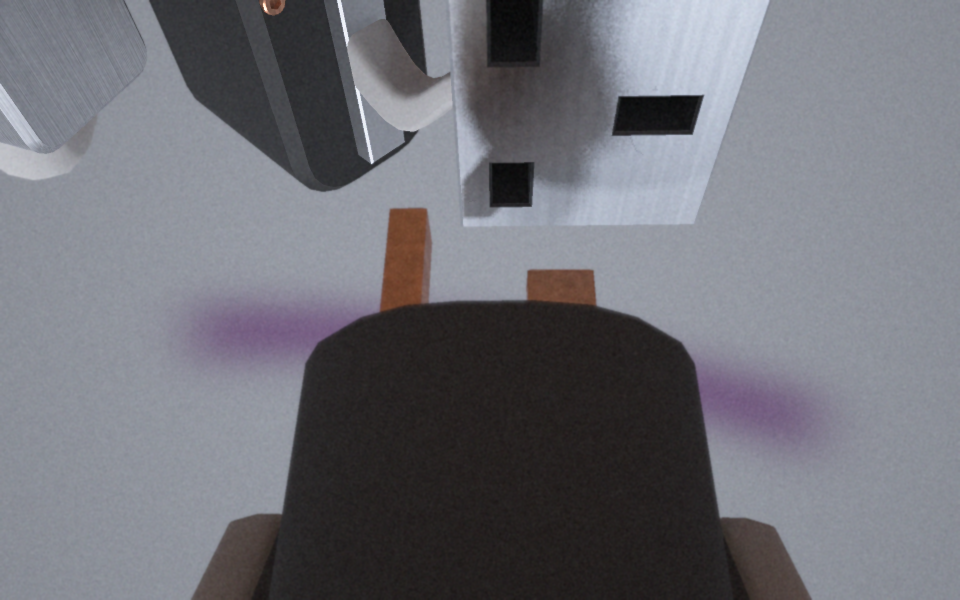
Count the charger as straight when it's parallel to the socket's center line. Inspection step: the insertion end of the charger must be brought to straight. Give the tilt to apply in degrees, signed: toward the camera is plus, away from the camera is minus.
-6.1°
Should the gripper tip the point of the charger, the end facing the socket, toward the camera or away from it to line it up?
Away from it
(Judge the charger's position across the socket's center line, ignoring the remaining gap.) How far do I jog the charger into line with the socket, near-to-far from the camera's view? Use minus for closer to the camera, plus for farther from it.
-13 mm
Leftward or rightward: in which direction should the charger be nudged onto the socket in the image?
Rightward
